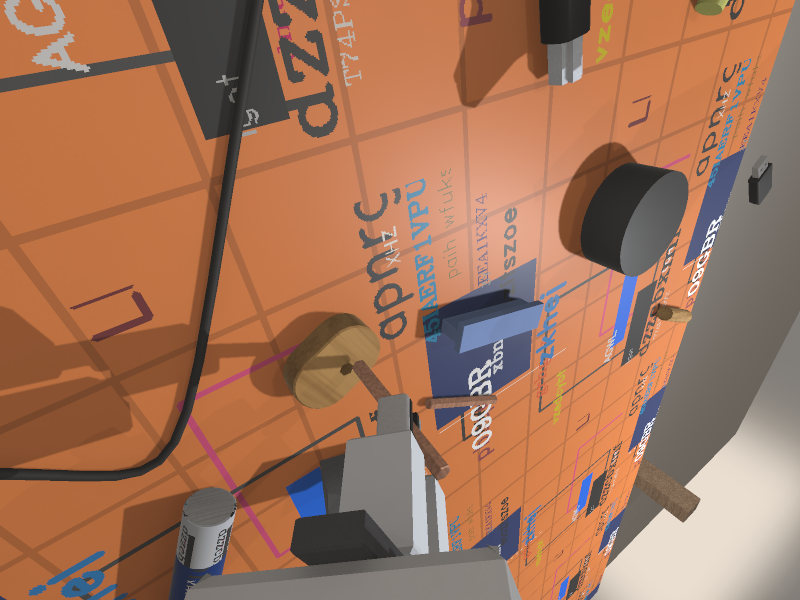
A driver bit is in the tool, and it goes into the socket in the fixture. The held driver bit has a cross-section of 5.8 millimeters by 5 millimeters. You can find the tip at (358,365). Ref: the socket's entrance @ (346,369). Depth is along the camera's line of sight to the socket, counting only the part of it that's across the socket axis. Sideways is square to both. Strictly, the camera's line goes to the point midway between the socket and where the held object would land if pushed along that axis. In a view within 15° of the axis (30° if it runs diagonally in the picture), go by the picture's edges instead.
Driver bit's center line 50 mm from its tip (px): (433,461)
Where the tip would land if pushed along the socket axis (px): (354,360)

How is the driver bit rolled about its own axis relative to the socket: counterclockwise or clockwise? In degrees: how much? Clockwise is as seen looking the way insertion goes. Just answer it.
Clockwise, 13°
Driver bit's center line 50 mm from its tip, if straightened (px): (438,456)
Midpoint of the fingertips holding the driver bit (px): (400,409)

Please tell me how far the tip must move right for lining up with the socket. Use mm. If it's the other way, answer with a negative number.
-4

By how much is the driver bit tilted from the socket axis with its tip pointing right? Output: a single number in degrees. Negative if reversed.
2

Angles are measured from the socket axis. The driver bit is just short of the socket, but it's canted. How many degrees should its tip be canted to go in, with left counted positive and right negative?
+2°
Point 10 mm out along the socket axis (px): (358,383)
